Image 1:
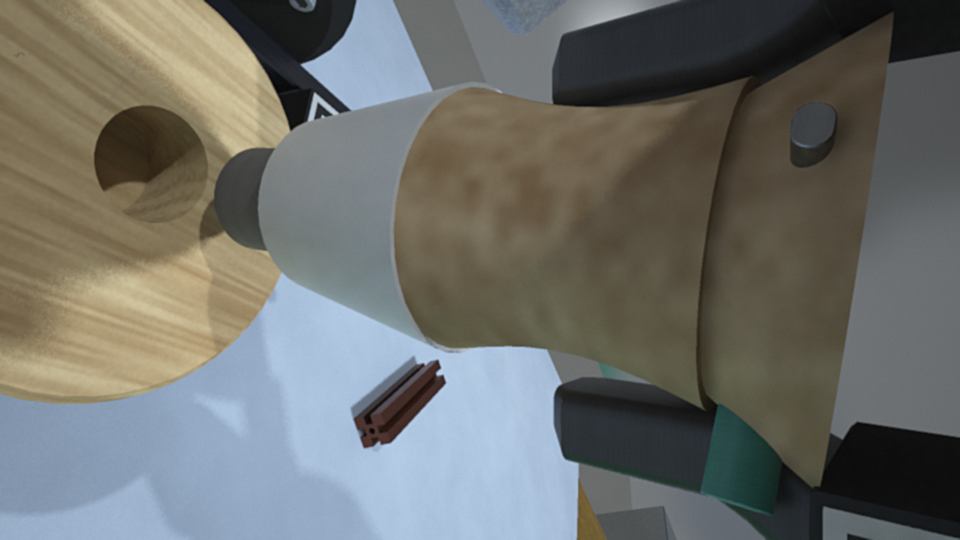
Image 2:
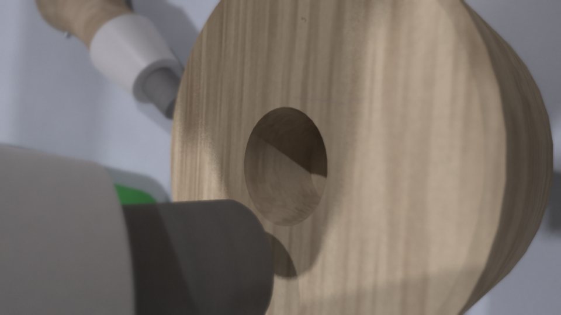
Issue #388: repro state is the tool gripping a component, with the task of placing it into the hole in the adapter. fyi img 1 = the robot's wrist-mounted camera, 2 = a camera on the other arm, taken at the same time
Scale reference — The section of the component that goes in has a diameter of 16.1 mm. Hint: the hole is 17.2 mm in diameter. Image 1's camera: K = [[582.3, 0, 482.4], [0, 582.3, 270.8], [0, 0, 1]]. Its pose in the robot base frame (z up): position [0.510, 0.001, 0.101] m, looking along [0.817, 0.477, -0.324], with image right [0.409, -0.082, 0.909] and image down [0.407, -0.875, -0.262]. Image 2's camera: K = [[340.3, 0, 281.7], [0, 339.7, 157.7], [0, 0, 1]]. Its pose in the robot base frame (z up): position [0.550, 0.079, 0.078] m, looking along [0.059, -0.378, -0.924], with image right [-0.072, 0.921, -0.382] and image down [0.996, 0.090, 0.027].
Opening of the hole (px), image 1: (155, 165)
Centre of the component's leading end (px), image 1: (257, 198)
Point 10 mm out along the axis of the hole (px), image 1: (198, 166)
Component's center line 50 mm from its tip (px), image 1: (537, 227)
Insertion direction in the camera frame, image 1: [-0.87, -0.11, 0.49]
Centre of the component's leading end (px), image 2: (234, 262)
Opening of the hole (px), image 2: (280, 166)
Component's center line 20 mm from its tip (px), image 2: (41, 301)
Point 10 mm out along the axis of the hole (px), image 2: (222, 166)
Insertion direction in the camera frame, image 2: [0.72, 0.01, 0.70]
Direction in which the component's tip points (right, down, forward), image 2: [0.74, 0.04, 0.67]
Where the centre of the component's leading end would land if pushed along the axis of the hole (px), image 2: (282, 250)
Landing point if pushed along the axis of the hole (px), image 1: (223, 196)

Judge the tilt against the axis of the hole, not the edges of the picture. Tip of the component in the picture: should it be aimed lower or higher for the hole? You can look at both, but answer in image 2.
higher

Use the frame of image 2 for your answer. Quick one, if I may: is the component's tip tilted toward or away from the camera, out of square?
Toward

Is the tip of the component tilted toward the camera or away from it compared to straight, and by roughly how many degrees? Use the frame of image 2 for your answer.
Toward the camera, 2°

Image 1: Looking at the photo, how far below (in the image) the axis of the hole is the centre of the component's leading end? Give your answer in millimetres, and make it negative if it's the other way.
+4.3

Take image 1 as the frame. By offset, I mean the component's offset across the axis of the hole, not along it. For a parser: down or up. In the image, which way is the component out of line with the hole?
down
